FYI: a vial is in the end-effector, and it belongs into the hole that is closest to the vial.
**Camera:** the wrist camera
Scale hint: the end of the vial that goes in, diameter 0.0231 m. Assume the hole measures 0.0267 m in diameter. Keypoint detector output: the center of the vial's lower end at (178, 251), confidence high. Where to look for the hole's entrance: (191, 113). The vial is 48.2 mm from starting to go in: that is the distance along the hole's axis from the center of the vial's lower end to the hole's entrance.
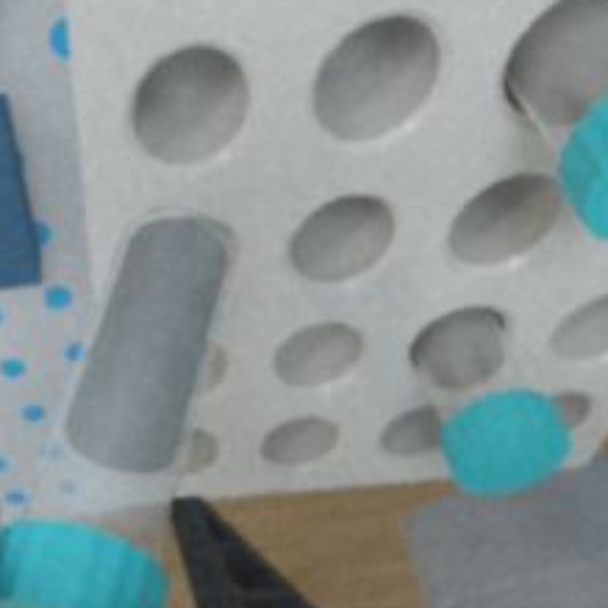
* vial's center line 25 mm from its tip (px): (147, 352)
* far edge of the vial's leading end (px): (188, 290)
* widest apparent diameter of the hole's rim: 128 px
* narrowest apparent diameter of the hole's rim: 108 px
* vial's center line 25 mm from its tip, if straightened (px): (193, 339)
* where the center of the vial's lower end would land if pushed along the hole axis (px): (156, 123)

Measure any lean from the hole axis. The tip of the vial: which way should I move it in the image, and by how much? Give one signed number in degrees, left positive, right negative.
20°

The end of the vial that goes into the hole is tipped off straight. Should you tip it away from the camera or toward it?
away

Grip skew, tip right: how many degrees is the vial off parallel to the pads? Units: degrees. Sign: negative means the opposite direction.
+17
